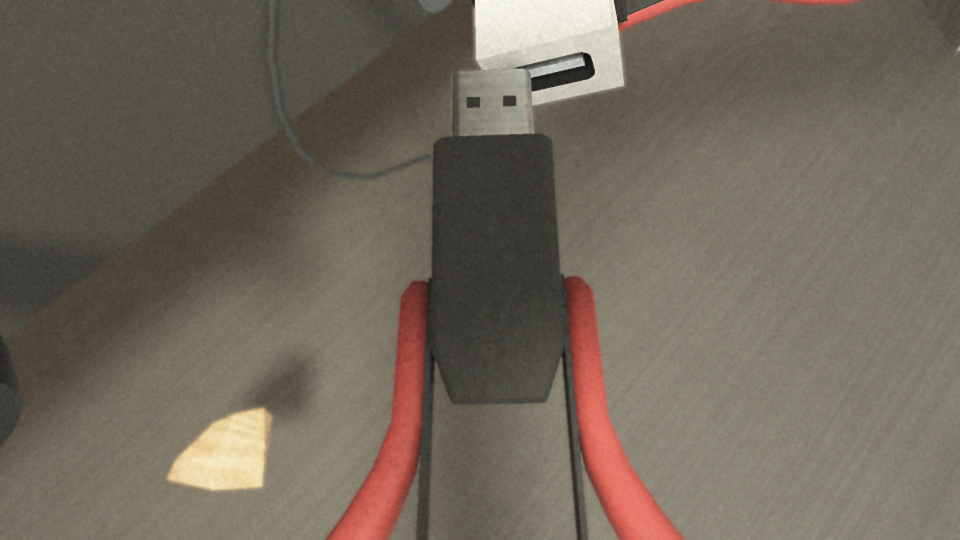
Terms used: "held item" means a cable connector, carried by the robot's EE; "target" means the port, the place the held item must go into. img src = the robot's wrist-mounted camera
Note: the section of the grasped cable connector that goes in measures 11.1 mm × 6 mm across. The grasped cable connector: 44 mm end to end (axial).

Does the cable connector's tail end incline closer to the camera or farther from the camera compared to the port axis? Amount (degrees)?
0 degrees

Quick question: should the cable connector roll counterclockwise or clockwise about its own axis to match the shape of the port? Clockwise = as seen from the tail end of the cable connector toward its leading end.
counterclockwise

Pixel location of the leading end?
(491, 82)

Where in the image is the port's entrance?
(552, 73)

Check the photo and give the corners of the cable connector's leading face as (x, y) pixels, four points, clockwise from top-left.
(450, 70), (531, 66), (529, 93), (453, 96)

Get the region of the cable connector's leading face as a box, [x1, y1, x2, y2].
[450, 66, 531, 96]

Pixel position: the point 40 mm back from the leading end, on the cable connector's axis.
(498, 364)

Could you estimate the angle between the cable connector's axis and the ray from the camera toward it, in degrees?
54 degrees

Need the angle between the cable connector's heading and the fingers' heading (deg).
13 degrees

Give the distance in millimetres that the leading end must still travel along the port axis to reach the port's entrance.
1.2 mm

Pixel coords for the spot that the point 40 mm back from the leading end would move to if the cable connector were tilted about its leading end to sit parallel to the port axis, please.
(498, 364)

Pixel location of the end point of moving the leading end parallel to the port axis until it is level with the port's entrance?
(490, 75)

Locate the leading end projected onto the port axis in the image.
(553, 80)

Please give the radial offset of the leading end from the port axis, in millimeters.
8.8 mm
